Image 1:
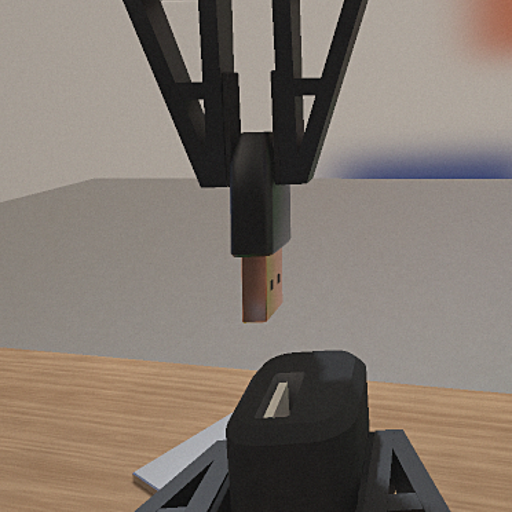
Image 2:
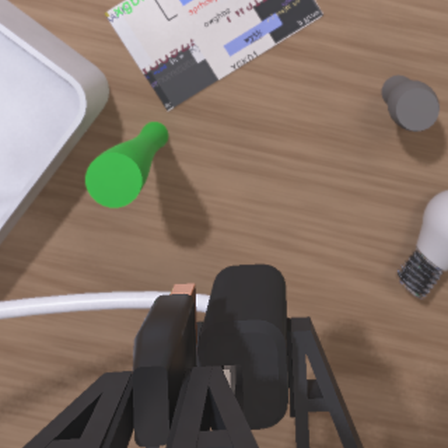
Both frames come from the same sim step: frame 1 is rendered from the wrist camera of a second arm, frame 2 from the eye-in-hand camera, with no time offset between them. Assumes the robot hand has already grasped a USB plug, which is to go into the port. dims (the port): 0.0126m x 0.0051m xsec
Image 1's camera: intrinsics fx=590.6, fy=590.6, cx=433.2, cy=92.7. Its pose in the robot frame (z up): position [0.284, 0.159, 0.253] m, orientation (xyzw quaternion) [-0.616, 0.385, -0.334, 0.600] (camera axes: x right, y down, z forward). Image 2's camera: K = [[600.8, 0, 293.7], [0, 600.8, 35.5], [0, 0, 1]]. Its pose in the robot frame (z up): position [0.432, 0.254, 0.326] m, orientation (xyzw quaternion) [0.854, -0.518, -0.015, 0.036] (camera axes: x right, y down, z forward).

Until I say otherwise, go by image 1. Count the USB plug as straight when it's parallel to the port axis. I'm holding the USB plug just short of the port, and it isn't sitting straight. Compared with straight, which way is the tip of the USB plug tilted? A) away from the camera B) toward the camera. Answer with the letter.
B
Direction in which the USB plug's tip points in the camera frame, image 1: [0.03, 1.00, -0.07]
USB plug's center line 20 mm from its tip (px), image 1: (262, 205)
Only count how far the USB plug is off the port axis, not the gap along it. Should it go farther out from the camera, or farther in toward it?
Farther in toward the camera, 22 mm.
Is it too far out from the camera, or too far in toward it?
Too far out from the camera, 22 mm.
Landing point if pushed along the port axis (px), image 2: (189, 302)
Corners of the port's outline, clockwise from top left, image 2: (218, 365), (241, 364), (244, 420), (221, 421)
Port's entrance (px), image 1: (281, 393)
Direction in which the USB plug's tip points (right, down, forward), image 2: [-0.03, 0.05, 1.00]
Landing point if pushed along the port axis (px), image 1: (264, 335)
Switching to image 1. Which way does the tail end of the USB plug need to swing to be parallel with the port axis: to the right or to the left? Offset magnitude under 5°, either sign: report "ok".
ok
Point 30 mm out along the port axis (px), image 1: (269, 201)
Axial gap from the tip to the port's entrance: 4 mm
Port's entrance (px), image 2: (231, 393)
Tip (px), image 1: (263, 313)
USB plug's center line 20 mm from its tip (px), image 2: (168, 360)
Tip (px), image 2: (185, 313)
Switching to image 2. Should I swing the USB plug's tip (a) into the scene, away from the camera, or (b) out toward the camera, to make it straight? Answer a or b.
b
